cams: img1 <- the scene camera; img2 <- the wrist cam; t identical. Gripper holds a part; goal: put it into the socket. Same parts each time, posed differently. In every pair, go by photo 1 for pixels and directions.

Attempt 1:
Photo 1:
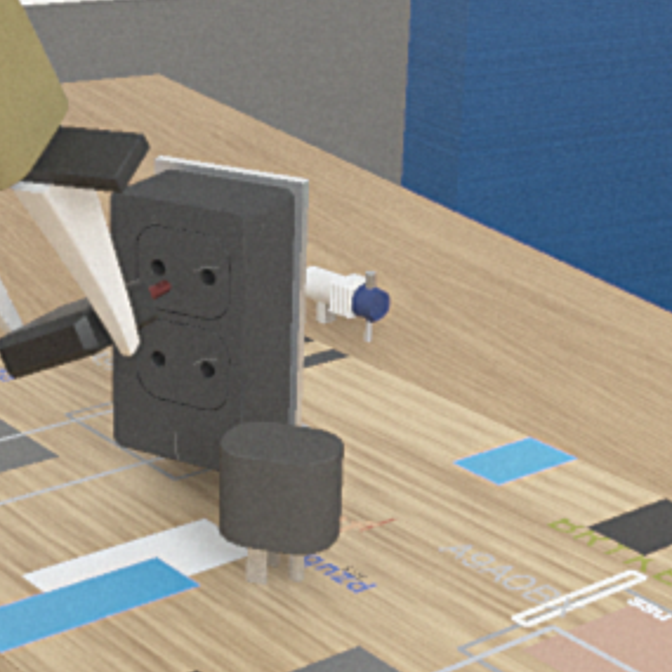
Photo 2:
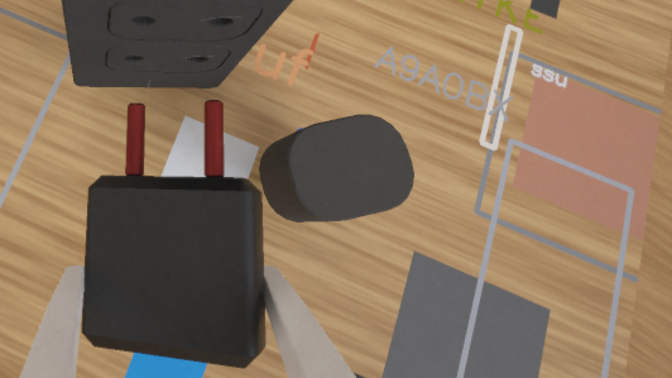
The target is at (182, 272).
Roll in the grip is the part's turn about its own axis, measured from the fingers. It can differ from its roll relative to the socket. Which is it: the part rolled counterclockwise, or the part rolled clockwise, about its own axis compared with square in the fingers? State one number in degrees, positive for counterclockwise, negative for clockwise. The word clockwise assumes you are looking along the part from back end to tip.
23
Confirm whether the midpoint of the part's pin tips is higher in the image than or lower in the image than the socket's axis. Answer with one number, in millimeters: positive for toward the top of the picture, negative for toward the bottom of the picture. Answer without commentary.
-0.2
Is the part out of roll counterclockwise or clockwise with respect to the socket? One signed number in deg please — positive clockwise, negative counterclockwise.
-26
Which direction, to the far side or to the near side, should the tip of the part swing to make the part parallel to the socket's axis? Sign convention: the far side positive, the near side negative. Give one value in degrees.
3
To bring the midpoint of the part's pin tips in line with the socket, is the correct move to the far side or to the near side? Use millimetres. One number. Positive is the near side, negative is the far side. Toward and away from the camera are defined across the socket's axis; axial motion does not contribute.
2.7
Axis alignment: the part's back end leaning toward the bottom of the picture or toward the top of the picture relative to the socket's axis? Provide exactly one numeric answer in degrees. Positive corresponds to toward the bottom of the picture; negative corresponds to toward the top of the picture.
1
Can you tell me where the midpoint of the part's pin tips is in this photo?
(143, 293)

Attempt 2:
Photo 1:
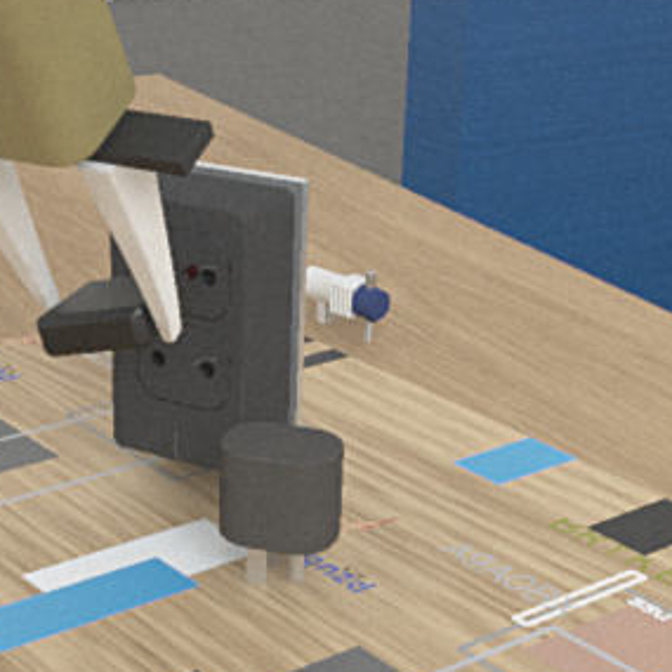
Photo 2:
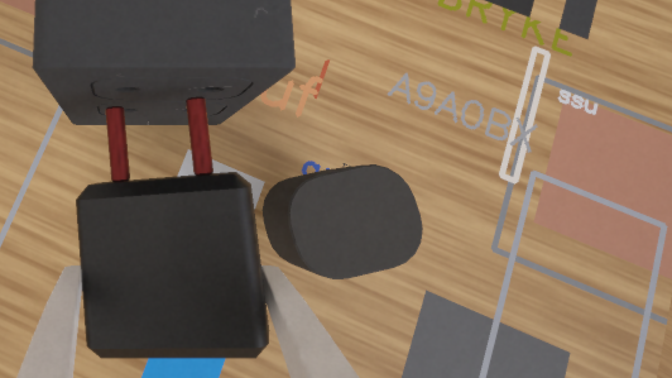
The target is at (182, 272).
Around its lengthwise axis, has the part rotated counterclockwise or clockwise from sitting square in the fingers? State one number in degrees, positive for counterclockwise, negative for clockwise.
15
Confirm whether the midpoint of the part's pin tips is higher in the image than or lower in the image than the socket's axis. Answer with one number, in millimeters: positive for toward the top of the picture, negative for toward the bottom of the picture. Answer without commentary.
1.8
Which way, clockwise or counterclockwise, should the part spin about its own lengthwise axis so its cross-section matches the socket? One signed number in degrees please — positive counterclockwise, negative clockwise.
-15
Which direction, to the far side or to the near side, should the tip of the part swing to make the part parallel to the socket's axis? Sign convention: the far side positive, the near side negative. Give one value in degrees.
-2
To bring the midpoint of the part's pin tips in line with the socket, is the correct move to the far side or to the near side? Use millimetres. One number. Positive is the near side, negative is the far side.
3.1
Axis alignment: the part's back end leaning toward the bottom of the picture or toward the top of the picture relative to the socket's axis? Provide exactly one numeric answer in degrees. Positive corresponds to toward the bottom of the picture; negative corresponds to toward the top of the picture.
6
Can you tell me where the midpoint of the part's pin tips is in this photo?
(168, 273)

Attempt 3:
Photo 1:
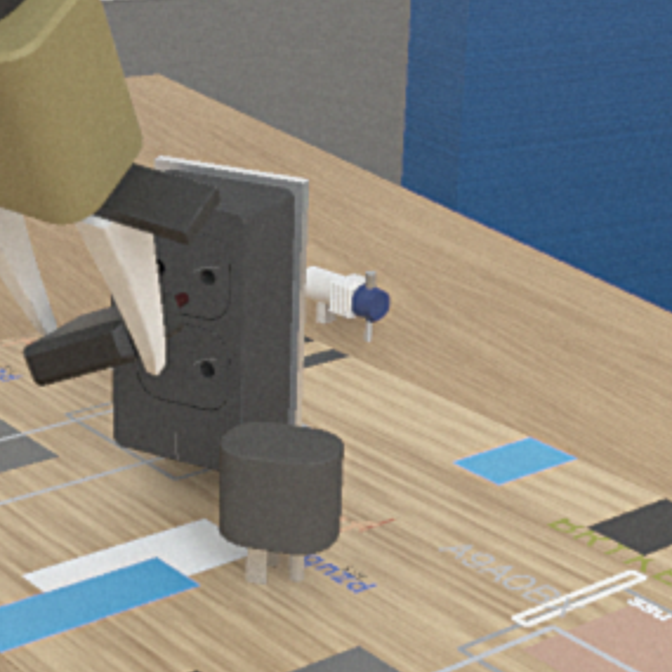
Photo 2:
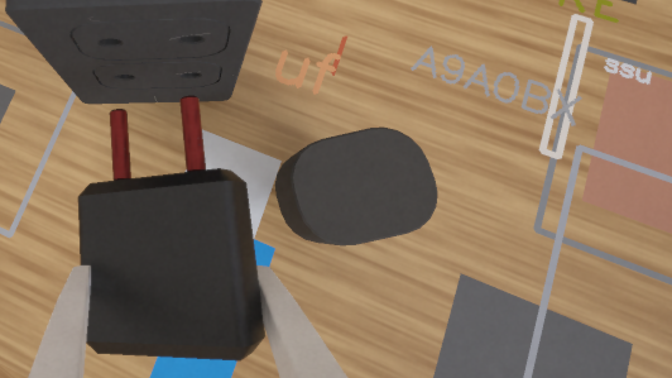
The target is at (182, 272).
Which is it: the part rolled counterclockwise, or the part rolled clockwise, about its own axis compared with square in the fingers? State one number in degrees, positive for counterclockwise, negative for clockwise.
30
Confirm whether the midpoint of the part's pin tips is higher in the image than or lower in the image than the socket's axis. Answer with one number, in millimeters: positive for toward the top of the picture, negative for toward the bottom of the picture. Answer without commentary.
-5.9
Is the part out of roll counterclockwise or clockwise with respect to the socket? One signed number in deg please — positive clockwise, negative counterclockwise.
-23
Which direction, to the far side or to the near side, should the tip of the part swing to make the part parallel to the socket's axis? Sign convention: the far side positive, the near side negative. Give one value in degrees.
-3
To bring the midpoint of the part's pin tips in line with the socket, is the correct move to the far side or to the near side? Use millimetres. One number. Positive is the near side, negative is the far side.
4.0
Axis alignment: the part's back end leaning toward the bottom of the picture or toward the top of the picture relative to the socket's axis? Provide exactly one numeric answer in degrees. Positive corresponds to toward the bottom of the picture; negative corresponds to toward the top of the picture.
2
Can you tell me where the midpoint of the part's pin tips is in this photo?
(159, 304)

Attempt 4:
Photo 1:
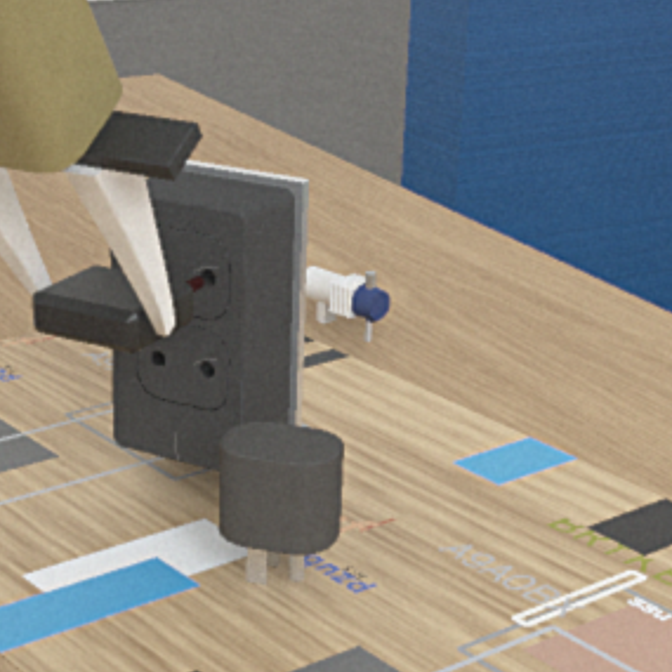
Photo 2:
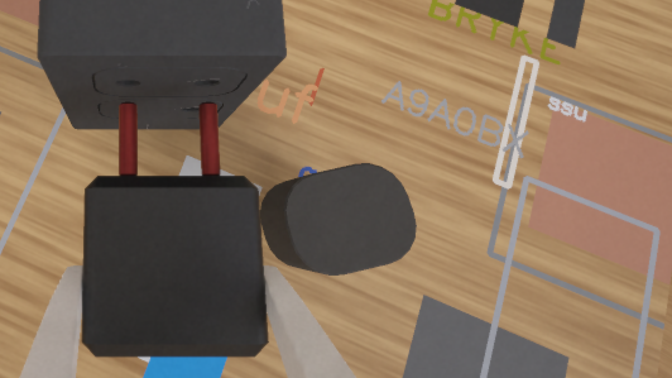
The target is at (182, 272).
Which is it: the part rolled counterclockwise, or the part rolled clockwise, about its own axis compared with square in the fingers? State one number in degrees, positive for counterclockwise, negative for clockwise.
0
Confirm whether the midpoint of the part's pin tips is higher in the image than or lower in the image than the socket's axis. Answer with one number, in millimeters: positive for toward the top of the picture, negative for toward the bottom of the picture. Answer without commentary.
0.0
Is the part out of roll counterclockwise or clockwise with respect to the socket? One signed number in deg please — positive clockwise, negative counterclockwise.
0
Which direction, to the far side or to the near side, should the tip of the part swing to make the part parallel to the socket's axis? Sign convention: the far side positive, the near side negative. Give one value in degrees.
0
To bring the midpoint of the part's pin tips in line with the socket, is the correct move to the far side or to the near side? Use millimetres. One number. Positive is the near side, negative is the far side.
0.0
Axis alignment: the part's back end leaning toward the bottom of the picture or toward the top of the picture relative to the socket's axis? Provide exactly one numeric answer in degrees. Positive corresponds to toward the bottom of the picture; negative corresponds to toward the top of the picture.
0
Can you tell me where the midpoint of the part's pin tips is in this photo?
(174, 276)

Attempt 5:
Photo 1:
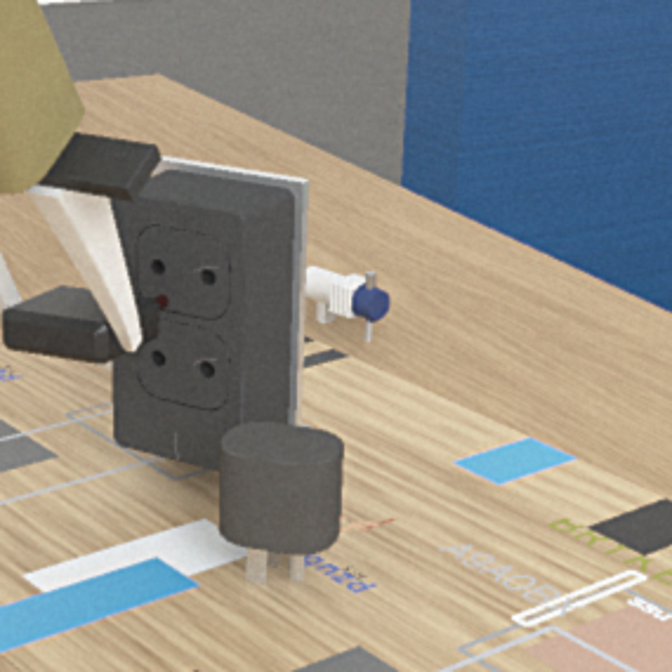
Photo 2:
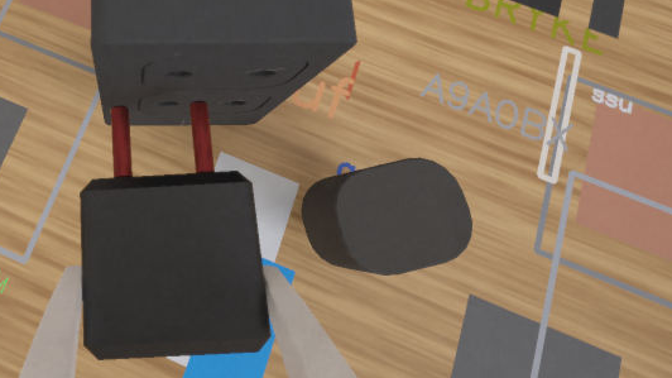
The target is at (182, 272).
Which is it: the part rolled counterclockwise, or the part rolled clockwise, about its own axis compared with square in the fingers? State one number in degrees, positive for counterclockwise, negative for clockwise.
3
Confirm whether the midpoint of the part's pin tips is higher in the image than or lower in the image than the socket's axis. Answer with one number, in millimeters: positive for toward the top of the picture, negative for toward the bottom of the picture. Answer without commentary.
-0.6
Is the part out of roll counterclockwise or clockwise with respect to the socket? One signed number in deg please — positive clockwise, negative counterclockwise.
-2
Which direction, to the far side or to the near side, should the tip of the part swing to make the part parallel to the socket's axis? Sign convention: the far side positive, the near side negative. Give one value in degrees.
-4
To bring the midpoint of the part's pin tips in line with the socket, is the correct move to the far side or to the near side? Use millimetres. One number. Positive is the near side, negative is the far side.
16.4
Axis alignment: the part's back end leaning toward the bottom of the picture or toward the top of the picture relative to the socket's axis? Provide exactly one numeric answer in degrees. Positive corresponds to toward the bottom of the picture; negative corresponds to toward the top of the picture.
-1
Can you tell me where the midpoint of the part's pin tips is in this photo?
(138, 296)
